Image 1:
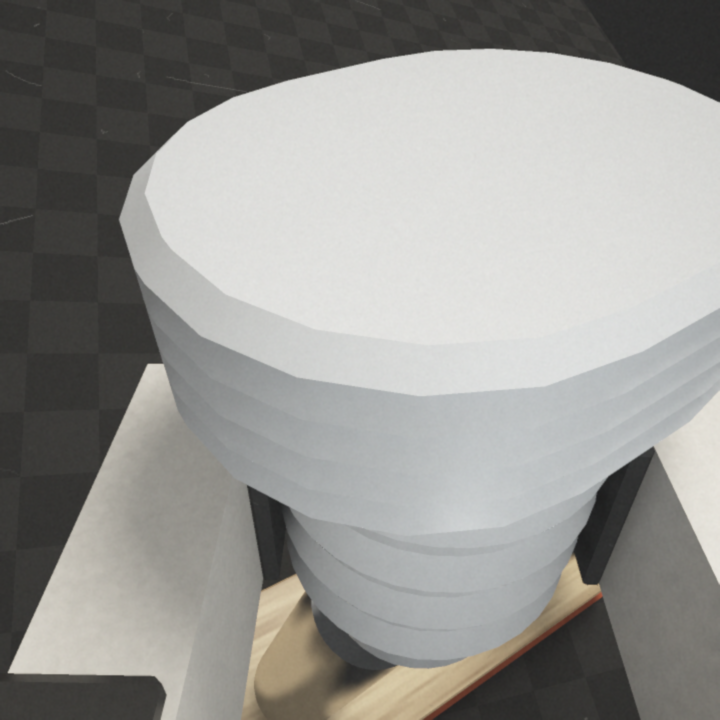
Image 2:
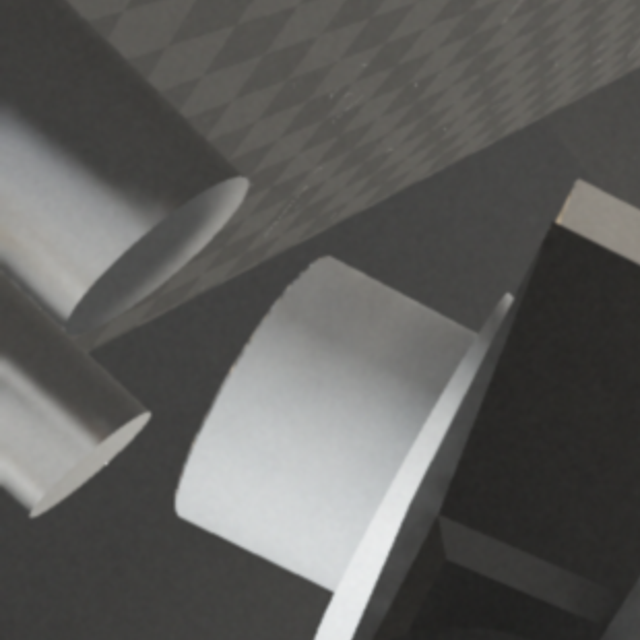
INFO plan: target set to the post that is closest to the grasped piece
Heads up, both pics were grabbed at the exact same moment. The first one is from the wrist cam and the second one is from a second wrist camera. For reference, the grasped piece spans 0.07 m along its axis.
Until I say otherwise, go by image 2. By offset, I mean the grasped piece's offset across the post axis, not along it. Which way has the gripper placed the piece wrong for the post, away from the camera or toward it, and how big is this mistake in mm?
Away from the camera, 1.9 mm.

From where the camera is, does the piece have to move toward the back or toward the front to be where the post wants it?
front

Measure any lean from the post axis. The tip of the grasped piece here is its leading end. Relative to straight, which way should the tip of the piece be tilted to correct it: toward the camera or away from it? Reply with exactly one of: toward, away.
toward

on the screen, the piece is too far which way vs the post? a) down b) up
a

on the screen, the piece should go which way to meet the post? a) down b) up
b

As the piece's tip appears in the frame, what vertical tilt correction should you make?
Tip tilted up

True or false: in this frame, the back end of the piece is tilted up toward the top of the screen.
True
